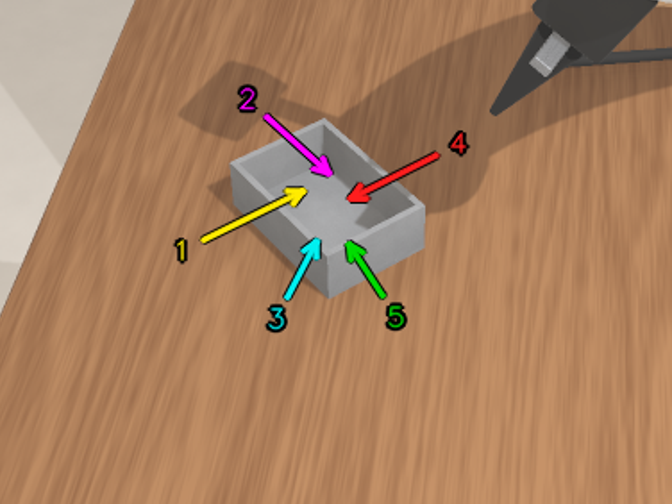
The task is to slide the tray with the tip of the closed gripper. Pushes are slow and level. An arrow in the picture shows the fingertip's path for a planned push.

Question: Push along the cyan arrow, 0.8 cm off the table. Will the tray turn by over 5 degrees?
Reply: Yes
